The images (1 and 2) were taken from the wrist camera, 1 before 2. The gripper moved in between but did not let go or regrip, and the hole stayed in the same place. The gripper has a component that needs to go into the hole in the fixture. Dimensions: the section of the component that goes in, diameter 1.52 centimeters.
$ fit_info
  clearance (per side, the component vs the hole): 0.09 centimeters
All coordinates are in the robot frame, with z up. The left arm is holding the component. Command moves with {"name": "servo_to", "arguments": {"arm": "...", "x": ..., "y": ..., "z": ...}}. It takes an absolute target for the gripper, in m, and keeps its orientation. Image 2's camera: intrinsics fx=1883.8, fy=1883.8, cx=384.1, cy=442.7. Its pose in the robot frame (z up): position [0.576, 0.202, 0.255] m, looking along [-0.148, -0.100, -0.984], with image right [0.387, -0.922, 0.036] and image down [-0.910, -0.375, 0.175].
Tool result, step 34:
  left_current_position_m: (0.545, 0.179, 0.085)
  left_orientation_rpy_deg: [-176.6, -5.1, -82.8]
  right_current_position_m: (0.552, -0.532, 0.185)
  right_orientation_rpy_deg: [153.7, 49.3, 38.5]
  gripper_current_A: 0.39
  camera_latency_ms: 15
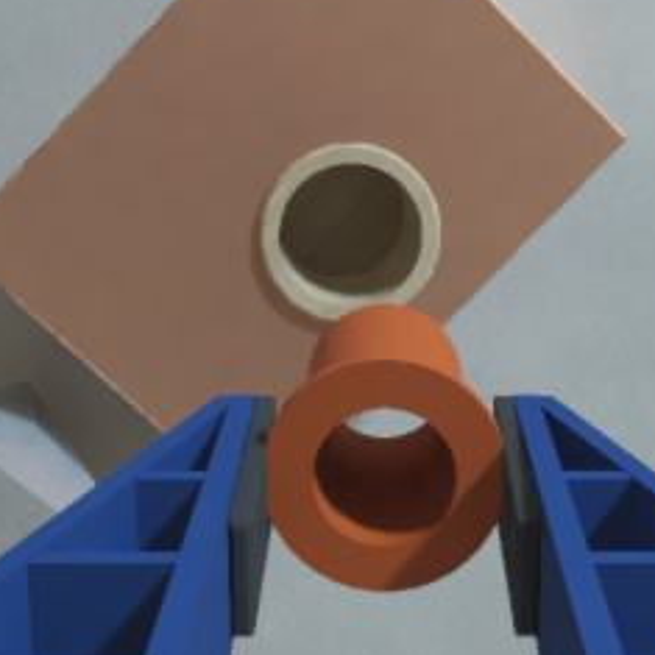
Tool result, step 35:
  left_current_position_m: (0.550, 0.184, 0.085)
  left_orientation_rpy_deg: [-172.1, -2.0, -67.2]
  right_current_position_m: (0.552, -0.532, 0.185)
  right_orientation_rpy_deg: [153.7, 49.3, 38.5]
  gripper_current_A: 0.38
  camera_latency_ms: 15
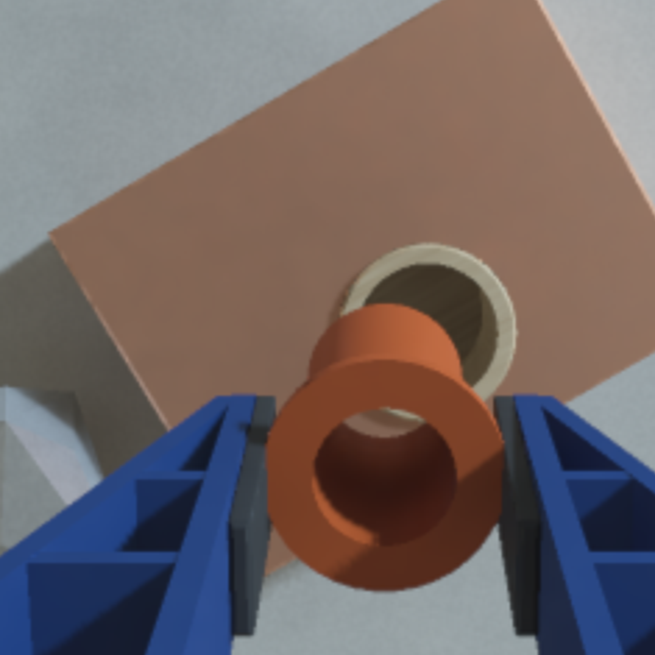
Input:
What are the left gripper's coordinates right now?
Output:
(0.550, 0.184, 0.085)

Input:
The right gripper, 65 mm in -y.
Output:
{"name": "servo_to", "arguments": {"arm": "right", "x": 0.552, "y": -0.597, "z": 0.185}}
